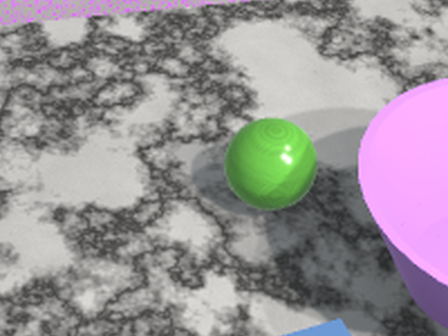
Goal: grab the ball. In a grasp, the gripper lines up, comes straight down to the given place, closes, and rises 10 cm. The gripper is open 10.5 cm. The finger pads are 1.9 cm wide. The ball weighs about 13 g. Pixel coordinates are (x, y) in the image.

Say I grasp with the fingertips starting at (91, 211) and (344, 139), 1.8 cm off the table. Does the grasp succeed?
Yes.
